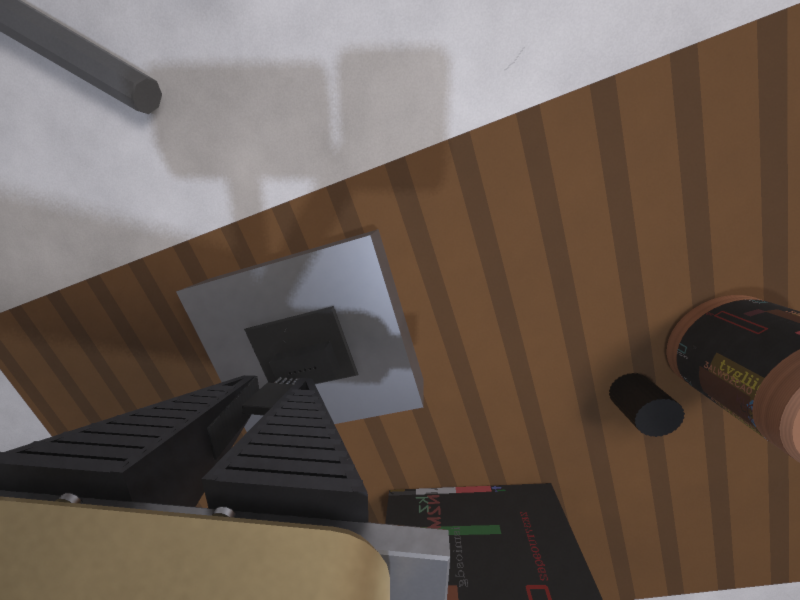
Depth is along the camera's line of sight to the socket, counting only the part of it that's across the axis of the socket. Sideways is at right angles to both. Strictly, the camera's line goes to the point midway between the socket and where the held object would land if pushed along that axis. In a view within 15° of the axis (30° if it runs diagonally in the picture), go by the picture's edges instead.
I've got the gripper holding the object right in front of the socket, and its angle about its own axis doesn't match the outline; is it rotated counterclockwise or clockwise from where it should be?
It's rotated 16° clockwise from where it should be.
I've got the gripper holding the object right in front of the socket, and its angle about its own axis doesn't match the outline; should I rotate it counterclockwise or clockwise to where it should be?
Rotate it 16° counterclockwise.
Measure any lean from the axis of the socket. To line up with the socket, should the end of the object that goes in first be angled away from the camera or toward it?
toward
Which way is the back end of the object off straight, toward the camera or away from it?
Toward the camera, by 5°.
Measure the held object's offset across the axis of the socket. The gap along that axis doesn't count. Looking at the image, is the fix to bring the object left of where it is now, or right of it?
The fix is to bring it right.
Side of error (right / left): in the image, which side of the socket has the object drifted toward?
Left
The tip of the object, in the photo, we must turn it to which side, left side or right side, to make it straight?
left
